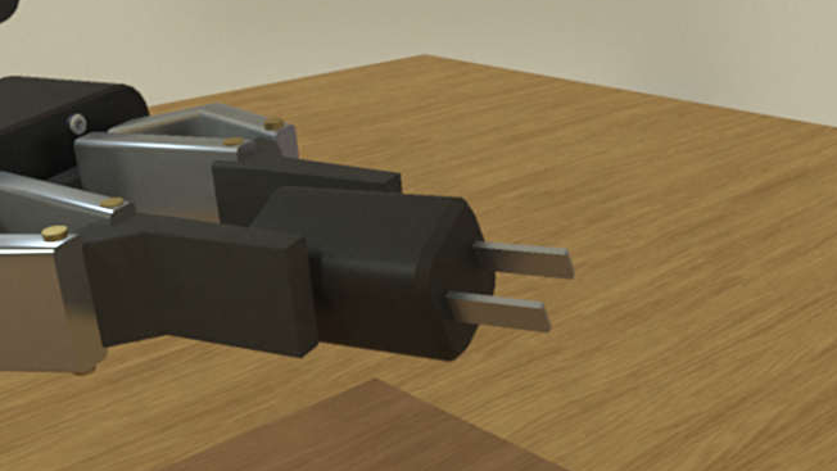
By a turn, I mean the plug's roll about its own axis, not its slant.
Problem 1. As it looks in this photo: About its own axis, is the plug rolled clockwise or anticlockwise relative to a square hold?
Anticlockwise
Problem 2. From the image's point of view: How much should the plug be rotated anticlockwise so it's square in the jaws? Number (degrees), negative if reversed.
-23
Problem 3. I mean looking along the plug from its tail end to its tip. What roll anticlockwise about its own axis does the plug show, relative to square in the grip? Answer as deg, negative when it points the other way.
-23
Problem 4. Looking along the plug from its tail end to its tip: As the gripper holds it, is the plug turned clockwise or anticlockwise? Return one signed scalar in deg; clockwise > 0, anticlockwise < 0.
23
